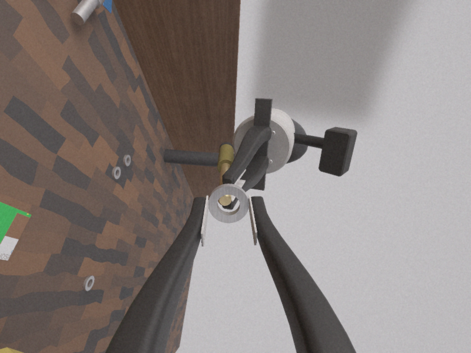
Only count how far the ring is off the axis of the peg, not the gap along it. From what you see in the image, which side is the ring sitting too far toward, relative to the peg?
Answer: The right
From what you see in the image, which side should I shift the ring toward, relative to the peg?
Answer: The left
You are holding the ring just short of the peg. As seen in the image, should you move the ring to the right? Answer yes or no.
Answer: No
